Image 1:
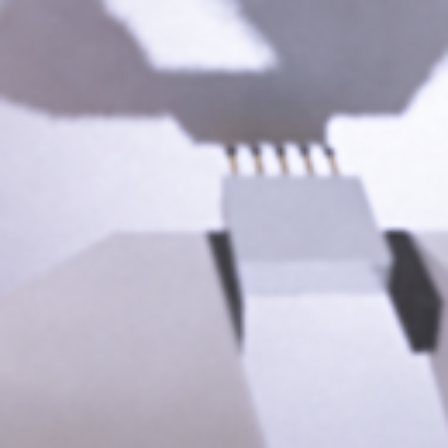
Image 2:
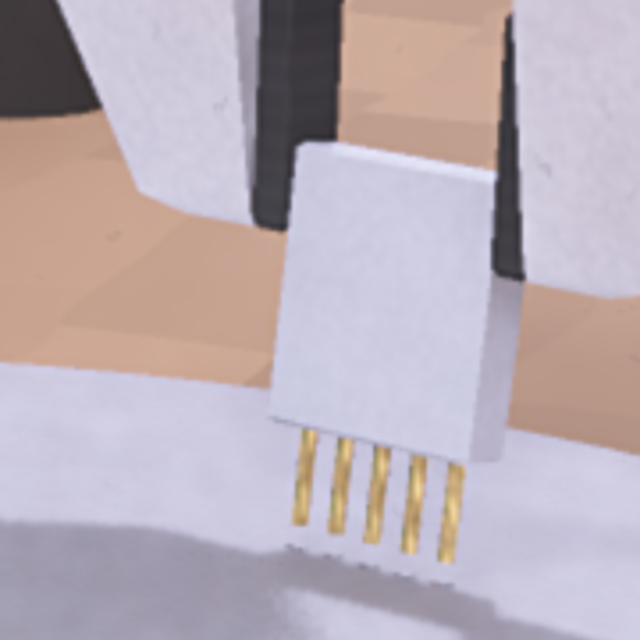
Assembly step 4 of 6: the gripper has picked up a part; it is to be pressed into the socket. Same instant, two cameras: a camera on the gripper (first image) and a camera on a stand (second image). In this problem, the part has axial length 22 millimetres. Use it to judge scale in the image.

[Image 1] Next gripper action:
It's lined up and straight, so slide it straight in.
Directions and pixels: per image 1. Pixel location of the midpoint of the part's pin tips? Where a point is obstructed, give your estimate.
[282, 159]
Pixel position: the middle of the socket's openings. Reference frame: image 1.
[280, 153]
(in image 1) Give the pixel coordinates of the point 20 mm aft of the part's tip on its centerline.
[310, 270]
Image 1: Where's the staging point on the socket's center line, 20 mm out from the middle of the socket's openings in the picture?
[308, 262]
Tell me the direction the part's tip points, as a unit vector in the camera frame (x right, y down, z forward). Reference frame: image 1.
[0.00, -0.45, 0.89]
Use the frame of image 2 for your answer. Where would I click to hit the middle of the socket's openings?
[368, 565]
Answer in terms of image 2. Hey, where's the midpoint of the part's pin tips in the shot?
[371, 543]
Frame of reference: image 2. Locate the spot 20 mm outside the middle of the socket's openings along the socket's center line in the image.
[411, 212]
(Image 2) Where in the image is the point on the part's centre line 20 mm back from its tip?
[413, 189]
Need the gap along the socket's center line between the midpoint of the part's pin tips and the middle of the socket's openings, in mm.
1.3 mm
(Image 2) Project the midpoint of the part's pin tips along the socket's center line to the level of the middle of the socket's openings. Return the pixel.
[368, 565]
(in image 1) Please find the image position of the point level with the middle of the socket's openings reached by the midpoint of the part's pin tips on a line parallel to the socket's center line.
[280, 153]
